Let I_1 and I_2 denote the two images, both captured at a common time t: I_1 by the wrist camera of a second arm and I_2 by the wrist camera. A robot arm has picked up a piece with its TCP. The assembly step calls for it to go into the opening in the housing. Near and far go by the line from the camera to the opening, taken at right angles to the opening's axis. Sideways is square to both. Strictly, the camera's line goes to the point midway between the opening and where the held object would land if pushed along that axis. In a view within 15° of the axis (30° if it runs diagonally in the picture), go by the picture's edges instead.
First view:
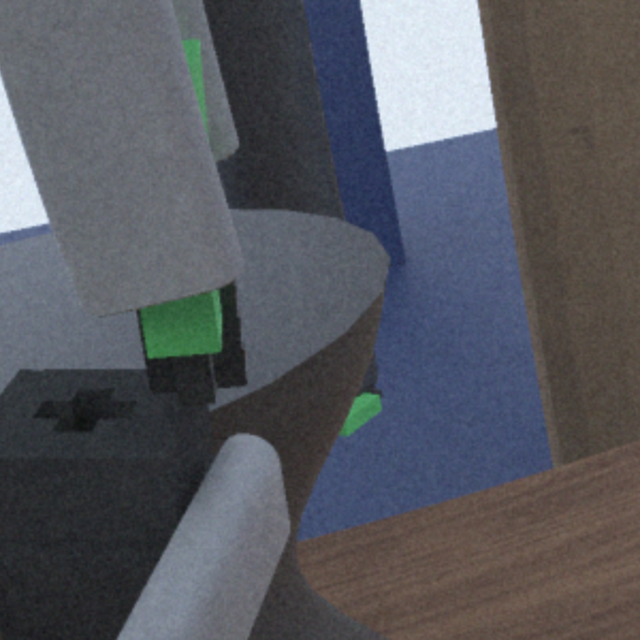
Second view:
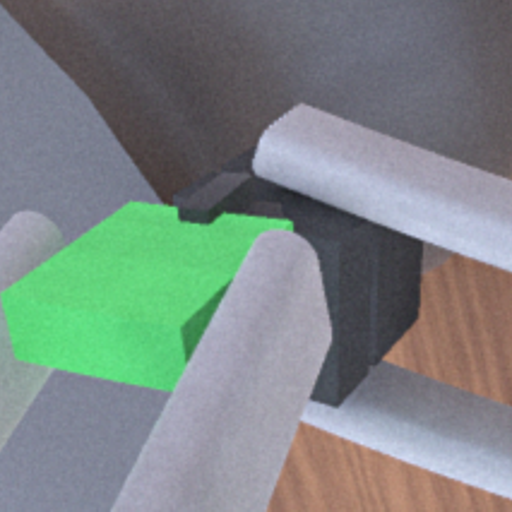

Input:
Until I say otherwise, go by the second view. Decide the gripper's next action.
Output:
Tilt the piece's tail end 4° toward the top of the picture and 3° further from the camera, pivoting on its tip. Turn it 7° clockwise, as seen from its tail end. Move the piece 7 mm toward the bottom of the picture and 8 mm further from the camera. Then push it straight in.
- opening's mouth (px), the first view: (84,410)
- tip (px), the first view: (199,382)
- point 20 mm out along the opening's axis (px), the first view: (52,191)
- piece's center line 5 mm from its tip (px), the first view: (191,330)
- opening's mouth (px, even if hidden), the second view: (253,303)
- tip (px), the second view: (244,213)
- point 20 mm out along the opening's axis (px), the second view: (144,391)
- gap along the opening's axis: 3 mm
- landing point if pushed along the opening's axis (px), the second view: (258,204)
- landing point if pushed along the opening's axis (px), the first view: (203,411)
